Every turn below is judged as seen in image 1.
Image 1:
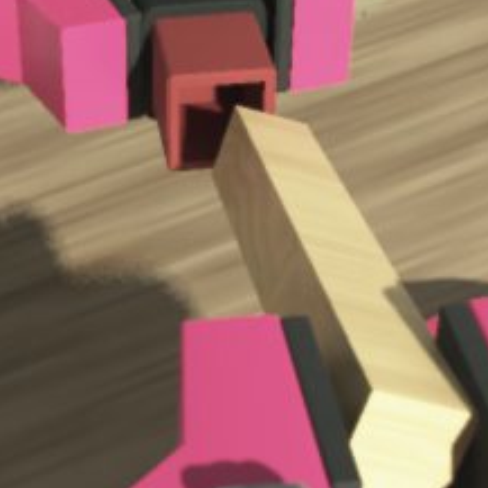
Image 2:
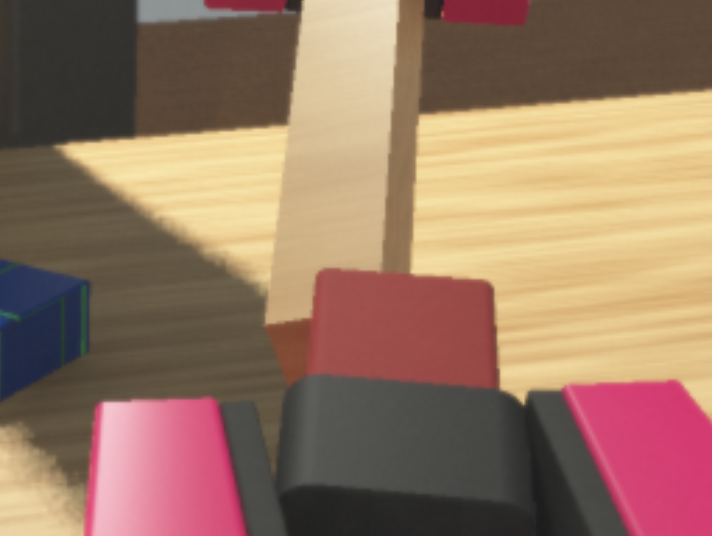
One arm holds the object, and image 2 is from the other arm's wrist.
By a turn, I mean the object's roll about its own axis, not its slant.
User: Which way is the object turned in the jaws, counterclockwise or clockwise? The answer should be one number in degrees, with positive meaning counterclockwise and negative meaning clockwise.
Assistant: -19.3
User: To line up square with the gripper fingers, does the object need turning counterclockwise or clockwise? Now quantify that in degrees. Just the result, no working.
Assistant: 19.3 degrees counterclockwise
